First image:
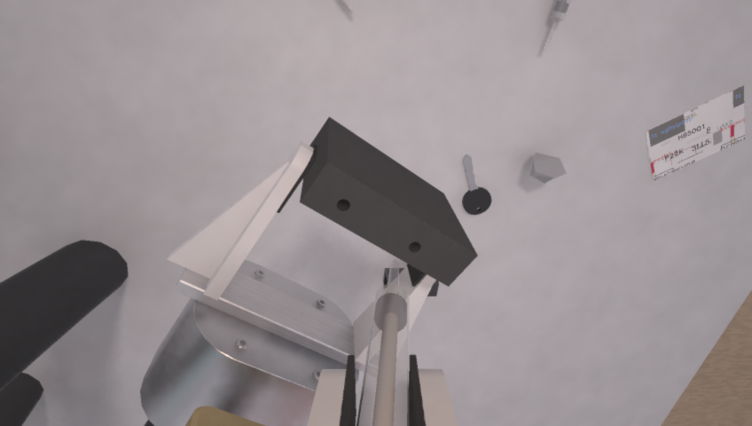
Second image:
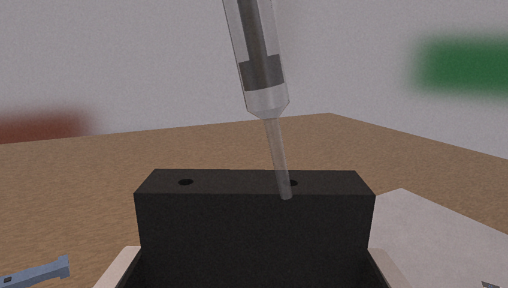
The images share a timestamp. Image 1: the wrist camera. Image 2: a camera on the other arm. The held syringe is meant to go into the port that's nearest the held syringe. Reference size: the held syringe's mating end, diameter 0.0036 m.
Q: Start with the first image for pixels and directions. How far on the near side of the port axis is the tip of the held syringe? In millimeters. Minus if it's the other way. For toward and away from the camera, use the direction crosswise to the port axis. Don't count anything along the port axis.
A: -4.1
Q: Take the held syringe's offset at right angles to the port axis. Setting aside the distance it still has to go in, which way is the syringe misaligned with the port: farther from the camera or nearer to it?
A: Farther
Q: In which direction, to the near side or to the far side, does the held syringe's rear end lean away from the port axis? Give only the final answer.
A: Near side
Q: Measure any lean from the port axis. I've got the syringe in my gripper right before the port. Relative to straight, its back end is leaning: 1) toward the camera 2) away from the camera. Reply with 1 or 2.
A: 1
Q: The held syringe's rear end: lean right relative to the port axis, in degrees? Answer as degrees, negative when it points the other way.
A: -7
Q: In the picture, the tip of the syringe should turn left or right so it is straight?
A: left
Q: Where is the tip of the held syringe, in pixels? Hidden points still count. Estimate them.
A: (394, 263)
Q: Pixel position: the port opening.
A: (414, 247)
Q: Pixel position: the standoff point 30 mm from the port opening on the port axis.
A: (433, 306)
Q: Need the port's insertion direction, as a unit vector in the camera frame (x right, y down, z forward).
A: [-0.10, -0.47, 0.87]
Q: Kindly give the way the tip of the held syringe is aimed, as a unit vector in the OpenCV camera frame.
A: [0.07, -0.34, 0.94]
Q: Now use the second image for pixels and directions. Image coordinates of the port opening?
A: (290, 182)
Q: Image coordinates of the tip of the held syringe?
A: (286, 196)
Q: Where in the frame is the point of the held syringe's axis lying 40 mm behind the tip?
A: (251, 23)
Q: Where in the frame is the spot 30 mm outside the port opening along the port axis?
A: (296, 69)
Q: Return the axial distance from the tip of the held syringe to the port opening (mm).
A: 0.4 mm
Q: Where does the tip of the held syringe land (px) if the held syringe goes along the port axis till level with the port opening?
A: (286, 198)
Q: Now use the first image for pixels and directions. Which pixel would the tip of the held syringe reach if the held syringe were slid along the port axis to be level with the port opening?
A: (394, 262)
